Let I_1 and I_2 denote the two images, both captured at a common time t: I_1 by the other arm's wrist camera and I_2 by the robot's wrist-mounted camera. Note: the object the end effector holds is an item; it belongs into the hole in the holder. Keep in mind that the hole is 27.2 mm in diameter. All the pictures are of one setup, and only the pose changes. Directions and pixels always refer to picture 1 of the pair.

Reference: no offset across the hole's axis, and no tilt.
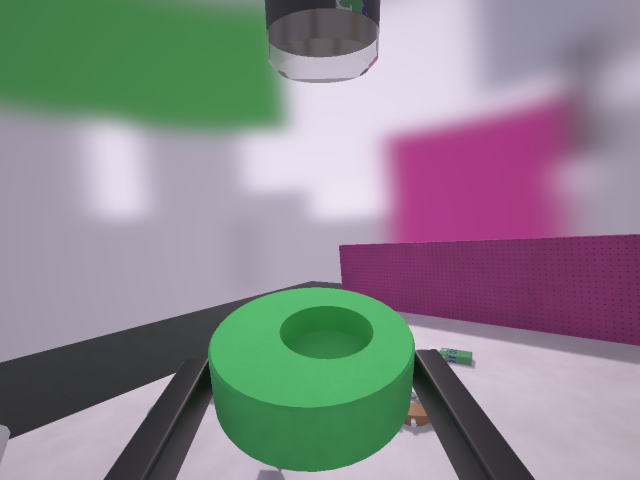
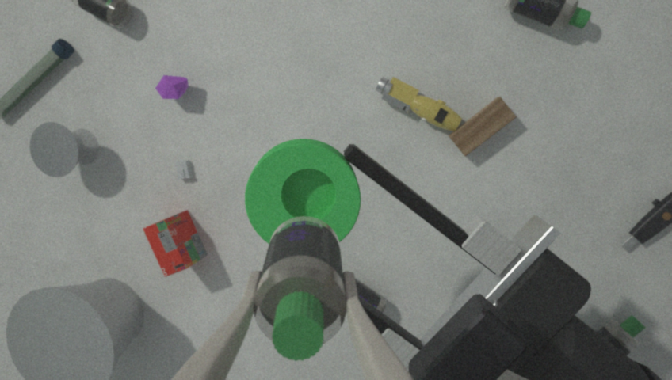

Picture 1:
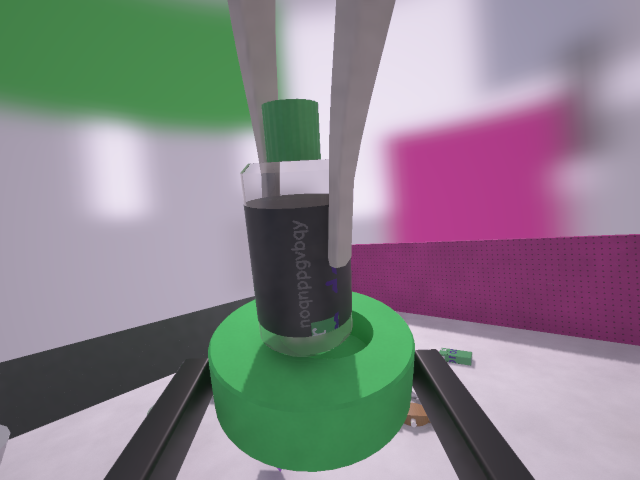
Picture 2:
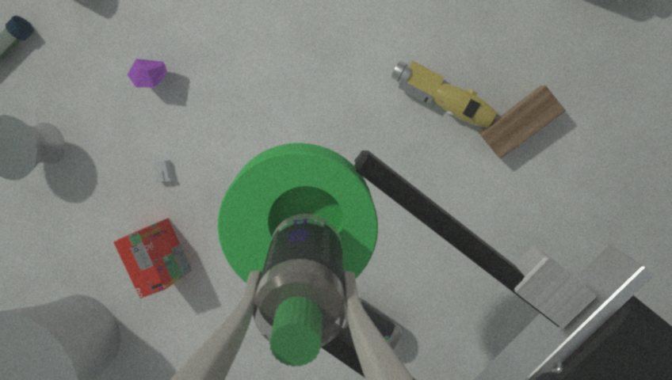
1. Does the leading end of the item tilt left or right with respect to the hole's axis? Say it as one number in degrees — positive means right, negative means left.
2.1
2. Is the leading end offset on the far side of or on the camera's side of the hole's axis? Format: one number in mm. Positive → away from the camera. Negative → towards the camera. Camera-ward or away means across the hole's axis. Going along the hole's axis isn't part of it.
-4.8
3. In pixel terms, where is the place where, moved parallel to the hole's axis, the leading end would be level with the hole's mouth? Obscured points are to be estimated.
[306, 338]

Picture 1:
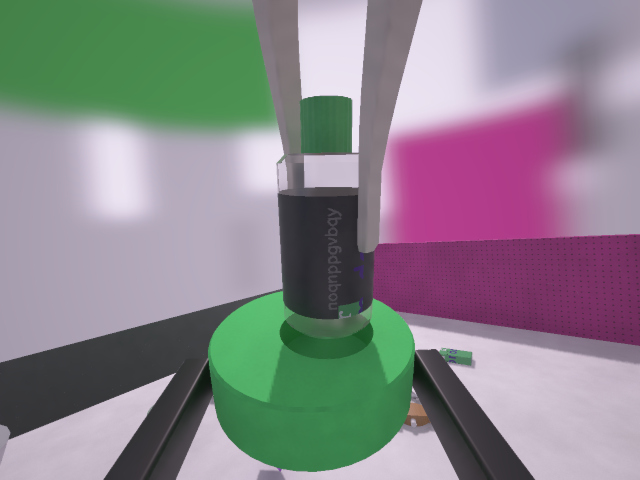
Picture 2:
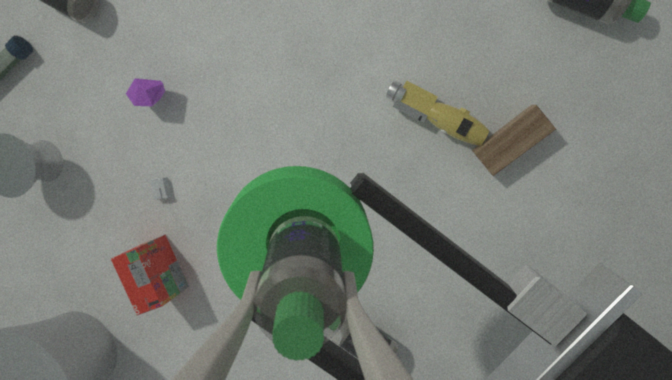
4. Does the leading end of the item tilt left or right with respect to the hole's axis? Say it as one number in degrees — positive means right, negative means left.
-0.1
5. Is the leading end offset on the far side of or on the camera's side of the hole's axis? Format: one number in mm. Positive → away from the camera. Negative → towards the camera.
-0.3
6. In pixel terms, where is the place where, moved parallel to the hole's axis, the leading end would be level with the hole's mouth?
[328, 328]

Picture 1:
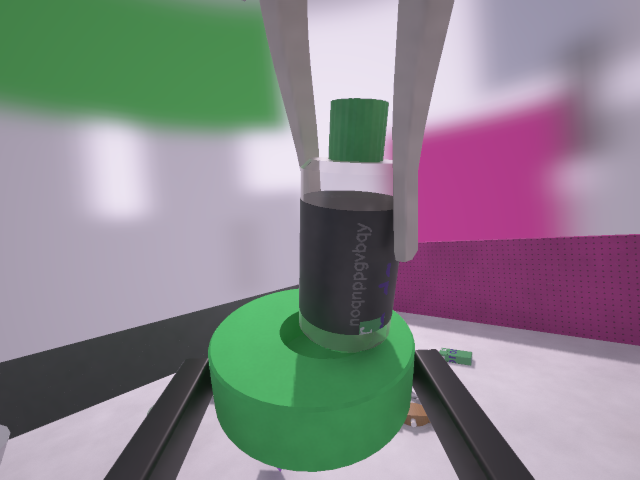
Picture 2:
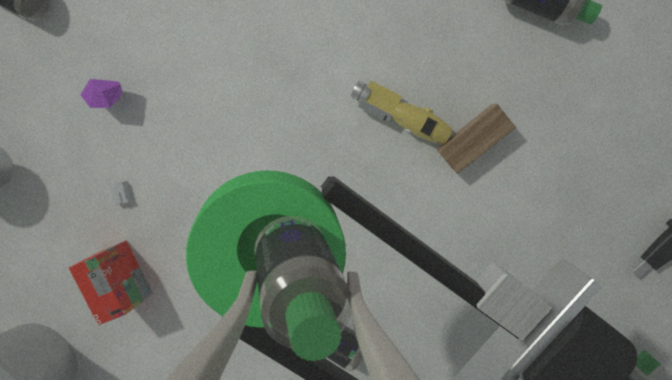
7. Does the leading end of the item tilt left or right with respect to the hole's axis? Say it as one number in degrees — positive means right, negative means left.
-3.1
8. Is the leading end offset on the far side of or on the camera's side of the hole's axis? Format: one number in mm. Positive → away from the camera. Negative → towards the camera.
-2.7
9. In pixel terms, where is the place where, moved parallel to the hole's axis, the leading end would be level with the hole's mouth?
[343, 333]

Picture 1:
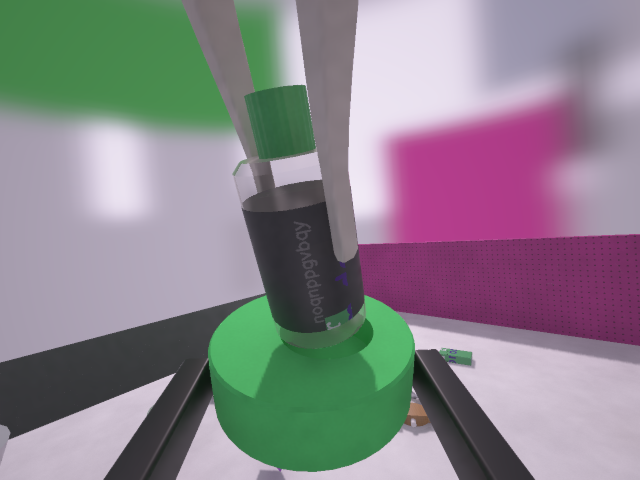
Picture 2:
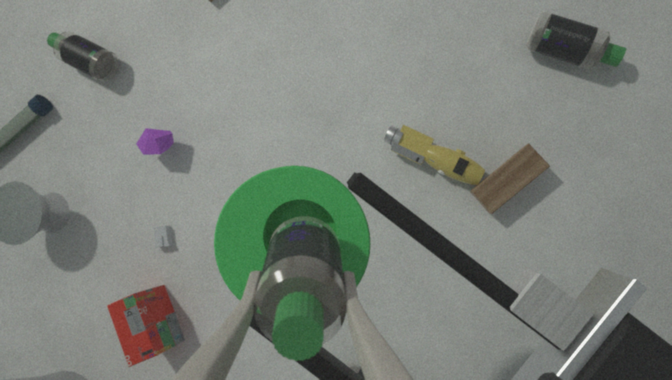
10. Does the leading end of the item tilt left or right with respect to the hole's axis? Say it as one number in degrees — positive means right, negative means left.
8.5
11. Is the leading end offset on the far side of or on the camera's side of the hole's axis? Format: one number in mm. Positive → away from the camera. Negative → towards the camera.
-3.5
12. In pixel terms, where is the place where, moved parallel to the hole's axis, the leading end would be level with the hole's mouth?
[321, 335]

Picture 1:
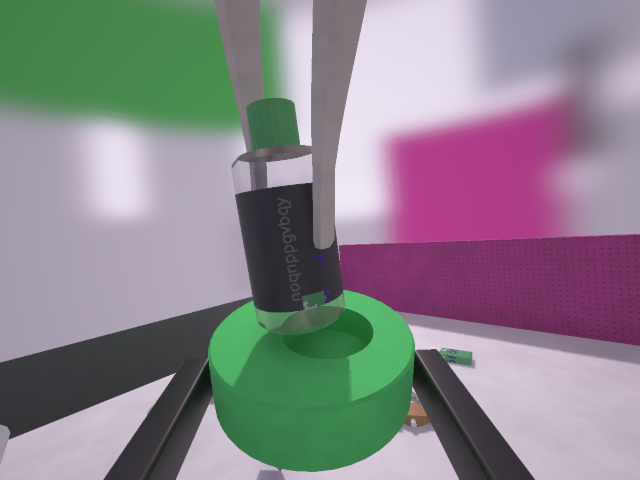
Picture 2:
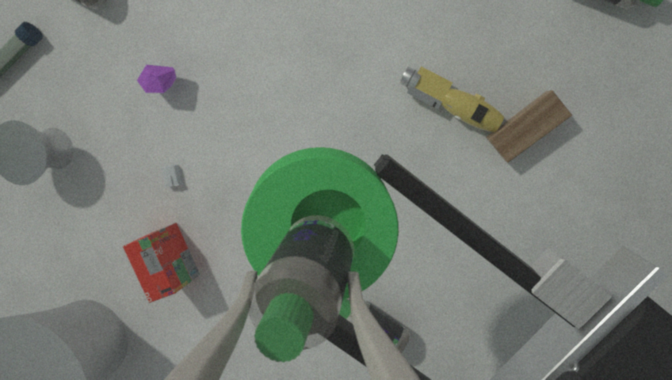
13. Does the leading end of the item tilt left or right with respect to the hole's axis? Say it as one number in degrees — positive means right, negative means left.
6.6
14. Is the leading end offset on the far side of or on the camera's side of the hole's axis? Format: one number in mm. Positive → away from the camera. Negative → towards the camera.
-1.4
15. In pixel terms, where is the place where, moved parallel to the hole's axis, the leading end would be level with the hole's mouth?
[303, 331]
